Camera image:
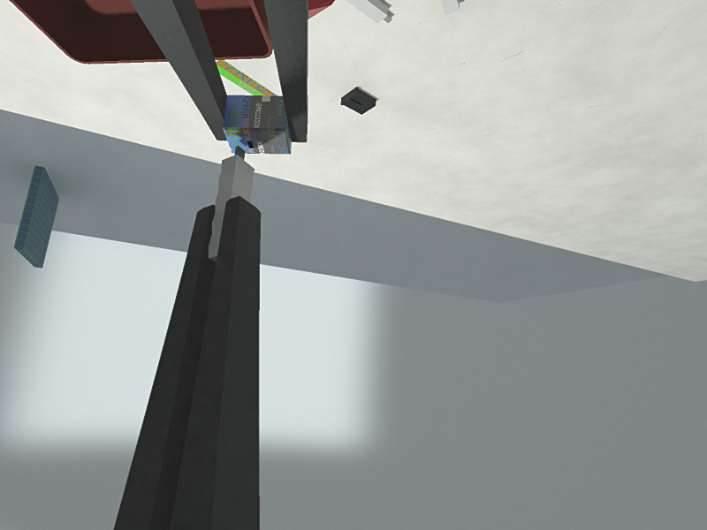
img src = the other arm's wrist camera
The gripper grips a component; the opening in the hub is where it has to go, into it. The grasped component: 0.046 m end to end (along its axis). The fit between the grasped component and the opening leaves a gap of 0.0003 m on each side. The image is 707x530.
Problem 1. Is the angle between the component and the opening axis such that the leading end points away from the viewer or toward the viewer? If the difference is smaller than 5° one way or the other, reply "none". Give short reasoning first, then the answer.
If it were straight, the component would be seen about 53° from end-on
It's seen about 53° from end-on
Its tail end leans 53 - 53 = 0°
So: none
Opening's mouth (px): (250, 144)
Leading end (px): (240, 148)
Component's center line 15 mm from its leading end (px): (236, 182)
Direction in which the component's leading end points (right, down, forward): [0.00, -0.92, 0.40]
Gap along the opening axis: 2.0 mm
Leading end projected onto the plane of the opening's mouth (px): (241, 144)
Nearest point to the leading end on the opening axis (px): (249, 148)
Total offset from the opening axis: 3.4 mm
